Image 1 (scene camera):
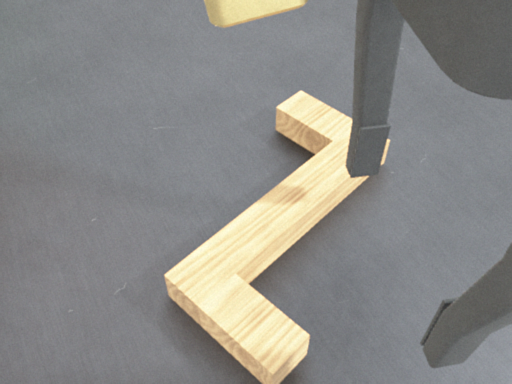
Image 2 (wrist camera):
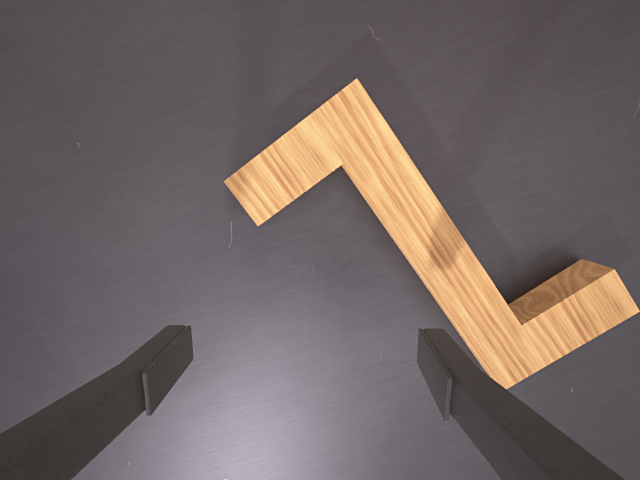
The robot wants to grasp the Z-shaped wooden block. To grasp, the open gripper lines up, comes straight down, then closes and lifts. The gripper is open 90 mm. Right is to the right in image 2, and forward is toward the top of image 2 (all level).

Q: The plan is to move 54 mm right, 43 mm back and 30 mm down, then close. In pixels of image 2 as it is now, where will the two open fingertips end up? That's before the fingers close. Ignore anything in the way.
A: [327, 393] and [505, 396]

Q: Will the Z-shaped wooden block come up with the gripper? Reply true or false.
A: false
